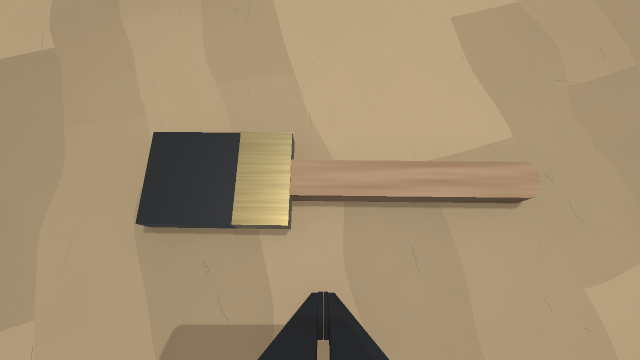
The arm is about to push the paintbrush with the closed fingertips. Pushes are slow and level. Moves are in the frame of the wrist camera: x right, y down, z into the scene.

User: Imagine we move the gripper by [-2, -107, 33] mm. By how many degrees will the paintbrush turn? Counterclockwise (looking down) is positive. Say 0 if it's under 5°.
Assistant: 42

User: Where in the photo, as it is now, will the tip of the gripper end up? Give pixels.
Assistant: [318, 85]

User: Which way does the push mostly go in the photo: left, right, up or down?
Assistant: up

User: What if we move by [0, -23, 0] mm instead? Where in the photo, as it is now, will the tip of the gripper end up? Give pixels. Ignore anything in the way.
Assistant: [323, 247]

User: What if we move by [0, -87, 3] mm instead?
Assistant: [323, 107]
